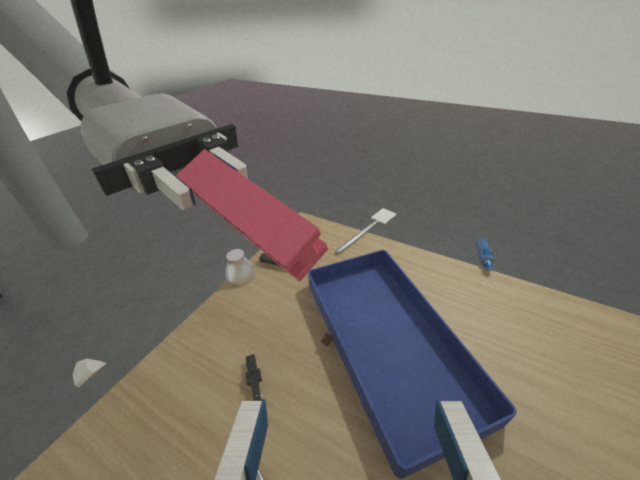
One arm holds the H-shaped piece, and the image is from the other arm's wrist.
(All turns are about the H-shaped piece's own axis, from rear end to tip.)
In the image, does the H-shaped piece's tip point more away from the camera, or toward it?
toward
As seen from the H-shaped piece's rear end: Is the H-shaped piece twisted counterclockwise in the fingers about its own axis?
no
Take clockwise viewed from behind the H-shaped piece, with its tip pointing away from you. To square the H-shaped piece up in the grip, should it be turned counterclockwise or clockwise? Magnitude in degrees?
counterclockwise, 25 degrees
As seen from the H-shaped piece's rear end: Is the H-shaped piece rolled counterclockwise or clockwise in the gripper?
clockwise
